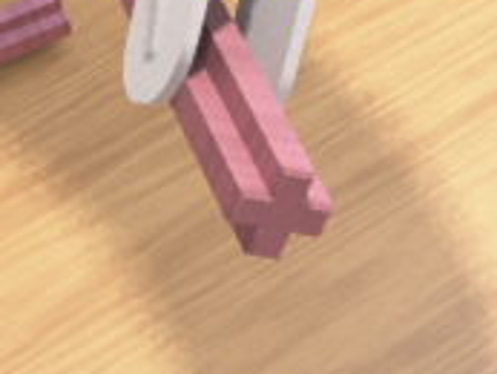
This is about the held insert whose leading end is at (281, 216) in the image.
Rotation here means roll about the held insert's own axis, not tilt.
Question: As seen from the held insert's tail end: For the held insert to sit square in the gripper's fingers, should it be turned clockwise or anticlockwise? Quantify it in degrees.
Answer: Anticlockwise, 5°
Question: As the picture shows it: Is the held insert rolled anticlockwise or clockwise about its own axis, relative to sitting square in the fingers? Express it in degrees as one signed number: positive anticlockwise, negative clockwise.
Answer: 5
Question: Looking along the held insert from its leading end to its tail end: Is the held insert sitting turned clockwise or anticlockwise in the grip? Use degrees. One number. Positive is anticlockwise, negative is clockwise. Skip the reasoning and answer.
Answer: 5
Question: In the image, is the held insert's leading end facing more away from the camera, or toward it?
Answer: Toward
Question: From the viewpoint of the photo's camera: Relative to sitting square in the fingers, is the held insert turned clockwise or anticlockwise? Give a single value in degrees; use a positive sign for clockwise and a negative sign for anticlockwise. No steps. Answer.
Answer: -5
